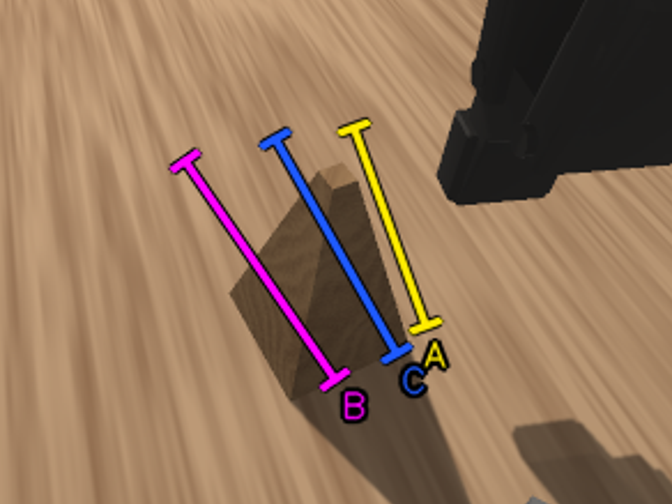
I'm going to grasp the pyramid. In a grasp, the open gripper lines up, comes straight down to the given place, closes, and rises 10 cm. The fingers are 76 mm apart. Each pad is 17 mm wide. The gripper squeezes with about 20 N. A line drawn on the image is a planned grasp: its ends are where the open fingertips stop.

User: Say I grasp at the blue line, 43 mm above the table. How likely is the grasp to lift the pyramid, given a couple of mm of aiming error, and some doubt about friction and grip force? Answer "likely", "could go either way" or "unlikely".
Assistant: likely
